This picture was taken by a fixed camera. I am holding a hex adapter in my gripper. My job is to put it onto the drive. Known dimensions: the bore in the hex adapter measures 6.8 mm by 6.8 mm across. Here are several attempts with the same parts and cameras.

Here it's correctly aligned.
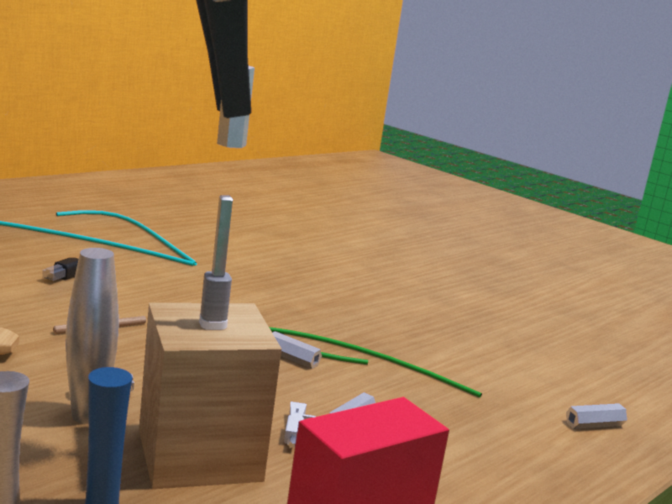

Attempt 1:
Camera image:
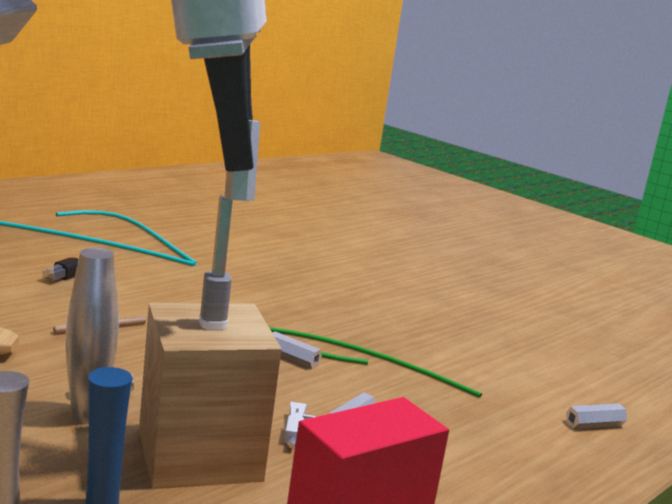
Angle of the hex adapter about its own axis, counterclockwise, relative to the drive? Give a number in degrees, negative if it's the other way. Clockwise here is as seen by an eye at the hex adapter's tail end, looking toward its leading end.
-17

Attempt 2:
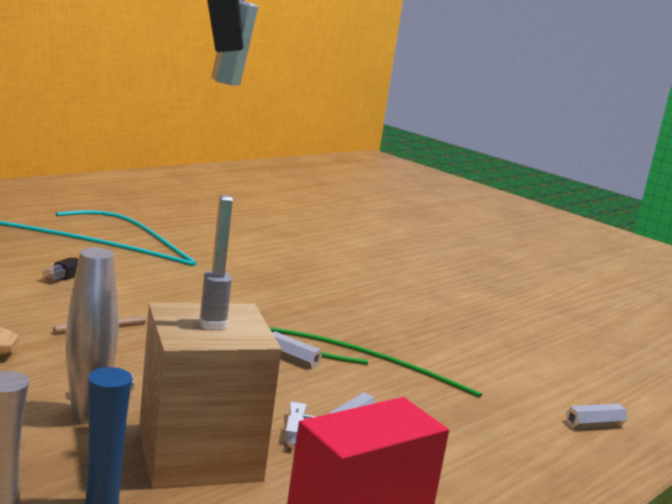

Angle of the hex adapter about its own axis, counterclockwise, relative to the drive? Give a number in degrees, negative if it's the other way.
-20

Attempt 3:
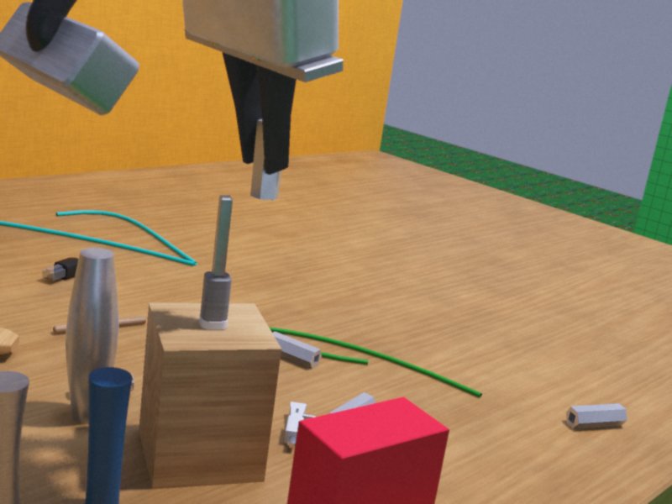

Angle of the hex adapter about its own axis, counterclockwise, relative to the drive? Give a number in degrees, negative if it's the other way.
-1

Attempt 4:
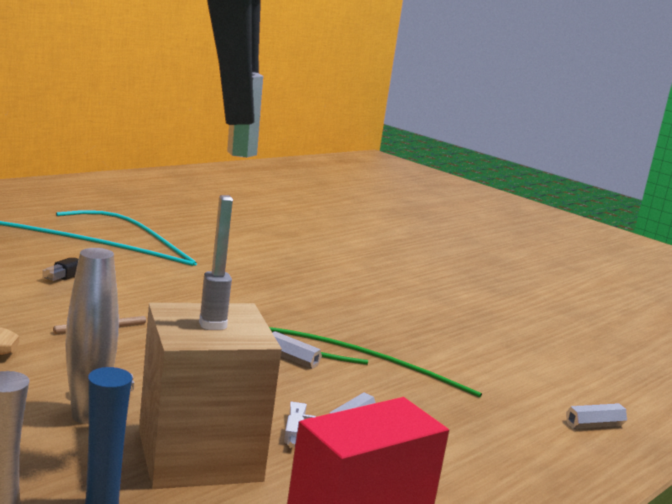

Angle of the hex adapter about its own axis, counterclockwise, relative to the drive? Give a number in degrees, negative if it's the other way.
-23

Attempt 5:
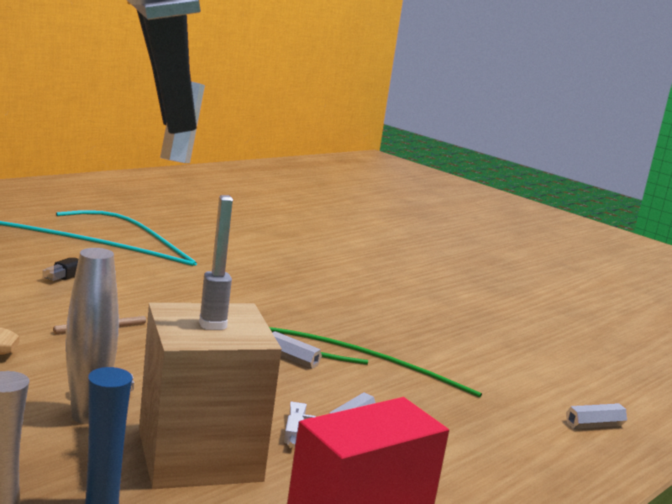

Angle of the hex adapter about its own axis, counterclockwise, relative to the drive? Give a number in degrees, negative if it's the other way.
-1

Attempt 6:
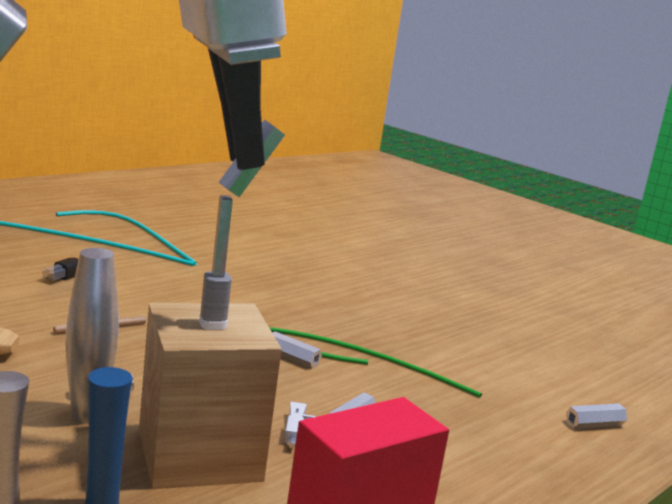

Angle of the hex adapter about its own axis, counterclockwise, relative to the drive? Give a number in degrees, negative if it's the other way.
10
